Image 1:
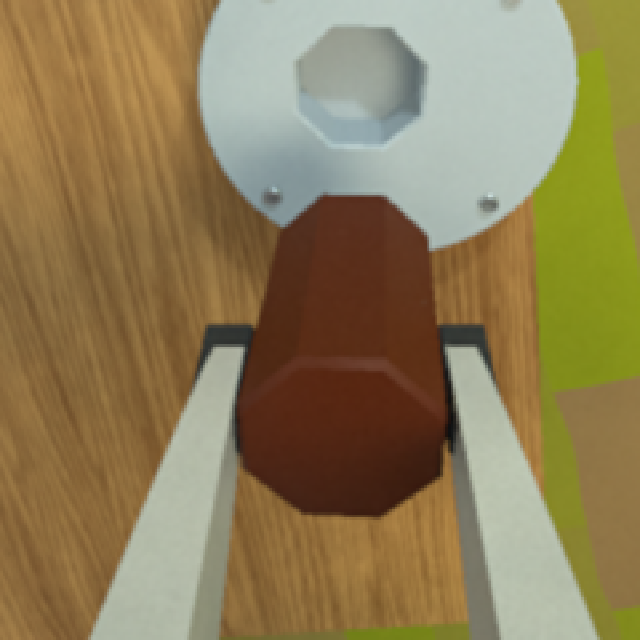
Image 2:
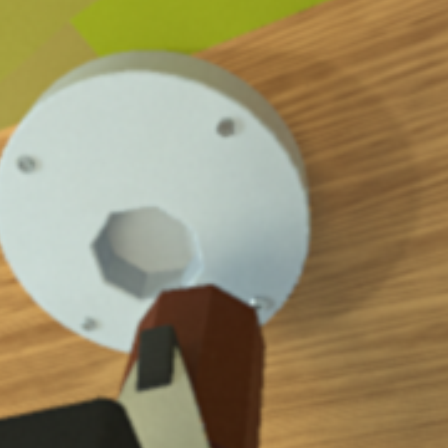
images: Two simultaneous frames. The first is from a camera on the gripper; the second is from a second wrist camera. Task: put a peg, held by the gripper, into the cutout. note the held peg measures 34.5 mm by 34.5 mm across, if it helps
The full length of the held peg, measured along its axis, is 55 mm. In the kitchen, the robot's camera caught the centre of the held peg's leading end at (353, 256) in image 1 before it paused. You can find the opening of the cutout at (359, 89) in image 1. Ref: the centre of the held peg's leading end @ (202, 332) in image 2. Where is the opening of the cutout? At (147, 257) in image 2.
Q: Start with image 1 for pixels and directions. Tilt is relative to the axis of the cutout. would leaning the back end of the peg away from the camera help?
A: yes
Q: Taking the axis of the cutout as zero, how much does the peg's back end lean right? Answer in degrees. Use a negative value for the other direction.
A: -2
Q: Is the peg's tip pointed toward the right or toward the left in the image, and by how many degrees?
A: Toward the right, 2°
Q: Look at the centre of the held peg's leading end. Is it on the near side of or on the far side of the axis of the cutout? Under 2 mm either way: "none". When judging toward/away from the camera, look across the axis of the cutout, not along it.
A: far side
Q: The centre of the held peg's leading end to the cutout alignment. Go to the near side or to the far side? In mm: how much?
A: near side, 23.6 mm
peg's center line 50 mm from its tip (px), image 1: (342, 423)
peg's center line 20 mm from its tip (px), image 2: (194, 380)
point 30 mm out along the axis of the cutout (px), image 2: (132, 308)
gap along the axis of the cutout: 45.6 mm
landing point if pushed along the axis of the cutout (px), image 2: (214, 248)
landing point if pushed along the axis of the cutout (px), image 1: (355, 163)
